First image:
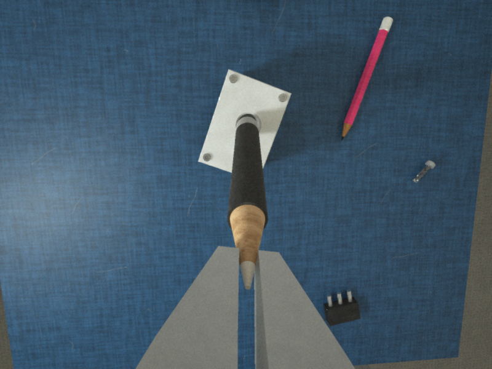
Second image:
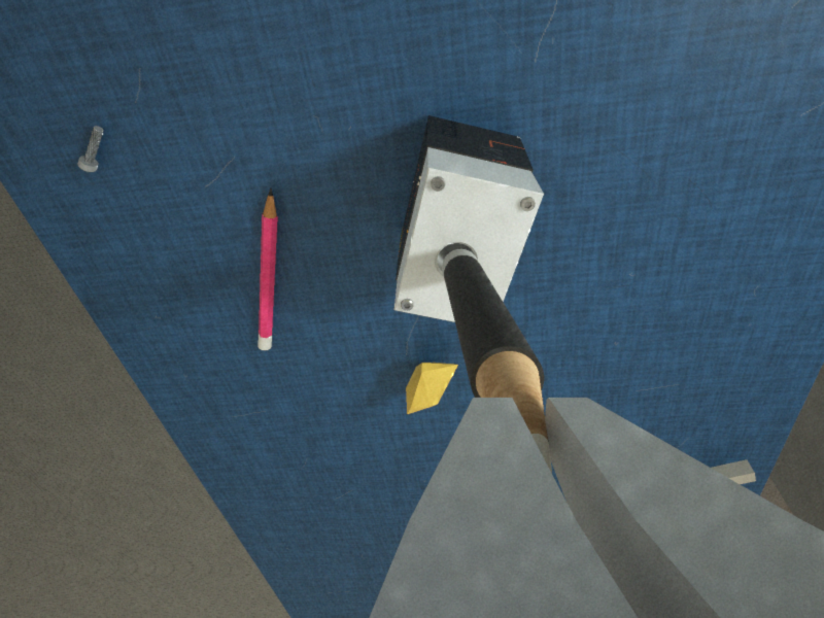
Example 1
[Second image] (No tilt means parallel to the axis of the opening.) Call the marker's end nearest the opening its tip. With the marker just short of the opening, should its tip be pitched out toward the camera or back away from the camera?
Out toward the camera

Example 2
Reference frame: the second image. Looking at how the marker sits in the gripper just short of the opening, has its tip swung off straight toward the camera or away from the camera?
Its tip has swung 15.5° away from the camera.

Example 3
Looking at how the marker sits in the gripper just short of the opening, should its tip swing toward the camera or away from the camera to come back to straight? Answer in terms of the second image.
Its tip should swing 15.5° toward the camera.

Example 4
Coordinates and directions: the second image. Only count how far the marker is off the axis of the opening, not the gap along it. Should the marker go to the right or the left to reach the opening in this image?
The left

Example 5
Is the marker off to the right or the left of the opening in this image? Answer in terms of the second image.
The right

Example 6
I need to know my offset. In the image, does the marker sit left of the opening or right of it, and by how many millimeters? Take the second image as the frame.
Right of it, 1.5 mm

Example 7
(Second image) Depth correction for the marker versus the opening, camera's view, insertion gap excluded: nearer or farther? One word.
farther

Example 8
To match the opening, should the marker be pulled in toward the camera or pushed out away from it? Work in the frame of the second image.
Pushed out

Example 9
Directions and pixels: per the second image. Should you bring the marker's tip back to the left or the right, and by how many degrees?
The right, 3.6°

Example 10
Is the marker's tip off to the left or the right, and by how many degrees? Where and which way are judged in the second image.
The left, 3.6°
